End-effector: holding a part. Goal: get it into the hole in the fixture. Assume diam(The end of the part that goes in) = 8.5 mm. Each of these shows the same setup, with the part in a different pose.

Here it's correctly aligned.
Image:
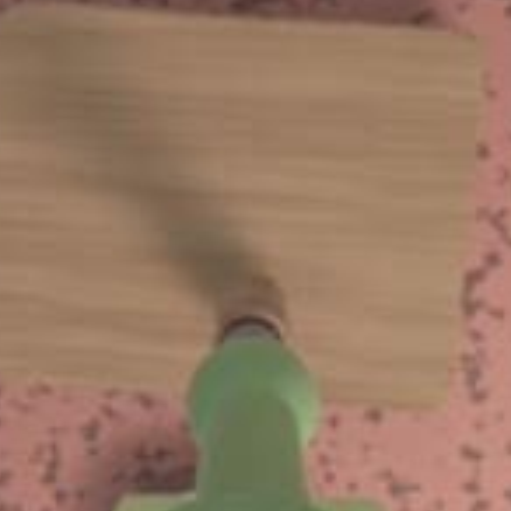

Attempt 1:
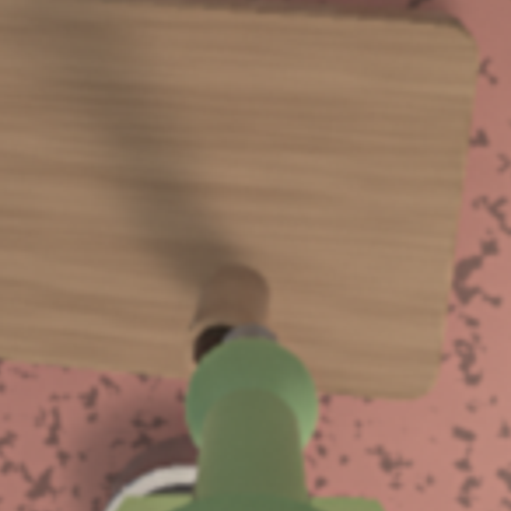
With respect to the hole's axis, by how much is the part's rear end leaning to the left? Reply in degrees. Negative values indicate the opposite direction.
-3
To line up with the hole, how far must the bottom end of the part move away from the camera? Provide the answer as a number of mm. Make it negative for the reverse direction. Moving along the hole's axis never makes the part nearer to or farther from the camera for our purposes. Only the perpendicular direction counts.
2.2
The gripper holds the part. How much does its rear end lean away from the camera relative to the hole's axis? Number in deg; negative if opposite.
-8
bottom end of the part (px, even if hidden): x=251, y=349
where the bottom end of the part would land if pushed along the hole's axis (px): x=252, y=345
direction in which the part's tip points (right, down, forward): [0.03, -0.16, 0.99]
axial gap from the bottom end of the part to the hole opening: 1.5 mm

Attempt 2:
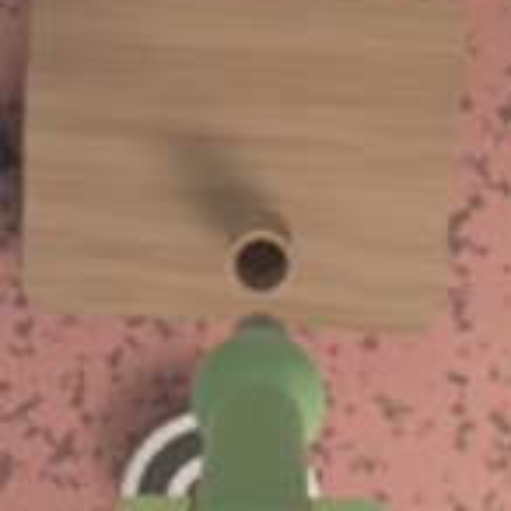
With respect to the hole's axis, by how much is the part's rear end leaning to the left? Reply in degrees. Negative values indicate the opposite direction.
1
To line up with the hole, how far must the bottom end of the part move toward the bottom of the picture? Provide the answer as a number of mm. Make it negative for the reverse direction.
-5.1
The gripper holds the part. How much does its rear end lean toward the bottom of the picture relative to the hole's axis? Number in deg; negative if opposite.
3
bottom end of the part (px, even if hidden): x=260, y=337
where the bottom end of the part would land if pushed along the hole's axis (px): x=259, y=296
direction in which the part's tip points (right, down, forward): [0.05, -0.20, 0.98]
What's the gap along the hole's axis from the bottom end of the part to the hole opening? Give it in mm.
Hard to tell from nearly end-on: probably 14 to 31 mm. A side view would settle it.

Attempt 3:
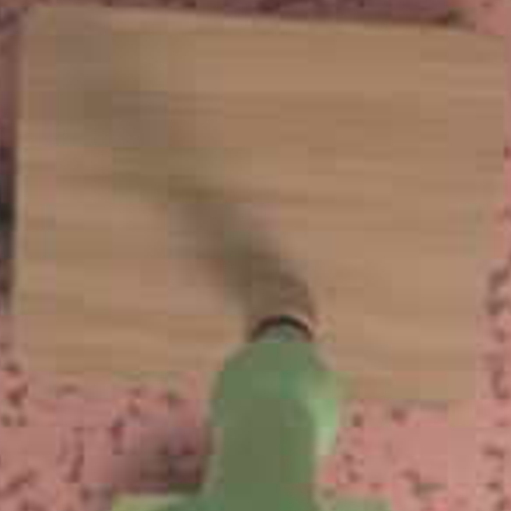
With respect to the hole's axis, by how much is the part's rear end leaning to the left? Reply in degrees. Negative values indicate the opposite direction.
5
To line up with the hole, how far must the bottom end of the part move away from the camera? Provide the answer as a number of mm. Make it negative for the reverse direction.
0.0
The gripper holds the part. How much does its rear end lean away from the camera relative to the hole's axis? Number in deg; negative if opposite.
-1
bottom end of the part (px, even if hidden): x=283, y=351
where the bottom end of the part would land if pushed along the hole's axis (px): x=283, y=345
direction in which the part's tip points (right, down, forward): [0.11, -0.16, 0.98]
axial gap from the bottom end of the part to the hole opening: 2.5 mm
